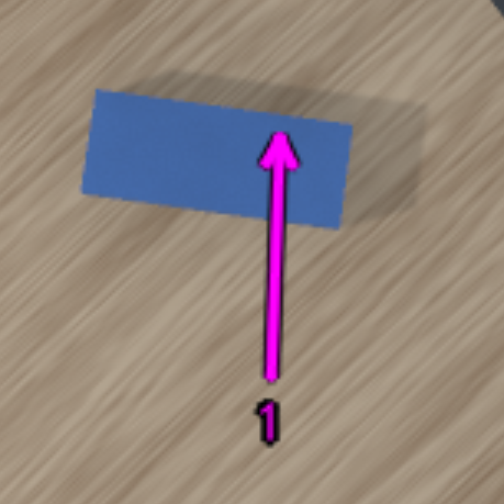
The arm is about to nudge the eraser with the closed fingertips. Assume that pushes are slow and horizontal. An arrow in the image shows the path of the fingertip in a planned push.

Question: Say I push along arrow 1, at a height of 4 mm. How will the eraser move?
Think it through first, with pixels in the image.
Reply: The push goes from (271, 376) to (280, 138).
In the image, it goes mostly up.
The center of mass is at (217, 160).
The push's line passes right of the center of mass.
Pushing up, right of the center of mass, turns it counterclockwise.
Answer: It slides, and turns counterclockwise by about 45° (seen from above).
